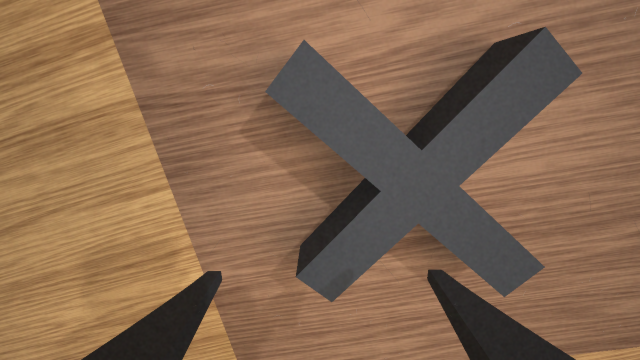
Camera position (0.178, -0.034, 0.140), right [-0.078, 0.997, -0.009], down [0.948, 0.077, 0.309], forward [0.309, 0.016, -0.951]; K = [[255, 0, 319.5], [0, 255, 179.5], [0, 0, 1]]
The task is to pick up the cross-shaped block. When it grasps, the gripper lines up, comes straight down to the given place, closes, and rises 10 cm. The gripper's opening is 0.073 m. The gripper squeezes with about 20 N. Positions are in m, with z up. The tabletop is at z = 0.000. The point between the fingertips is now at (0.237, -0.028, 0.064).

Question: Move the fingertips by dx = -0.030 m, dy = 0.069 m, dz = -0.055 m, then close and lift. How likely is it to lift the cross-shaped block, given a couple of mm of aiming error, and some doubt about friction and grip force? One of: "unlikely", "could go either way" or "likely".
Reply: unlikely
